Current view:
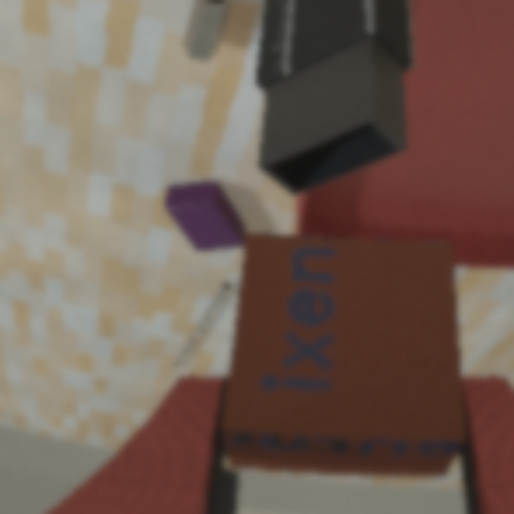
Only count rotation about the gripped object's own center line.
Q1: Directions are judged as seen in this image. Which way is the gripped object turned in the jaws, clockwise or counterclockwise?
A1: clockwise

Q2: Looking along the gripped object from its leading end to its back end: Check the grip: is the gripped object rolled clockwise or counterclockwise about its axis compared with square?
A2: counterclockwise

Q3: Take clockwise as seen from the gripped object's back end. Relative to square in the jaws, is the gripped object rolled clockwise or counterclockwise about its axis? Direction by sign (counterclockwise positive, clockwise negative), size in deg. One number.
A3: -3
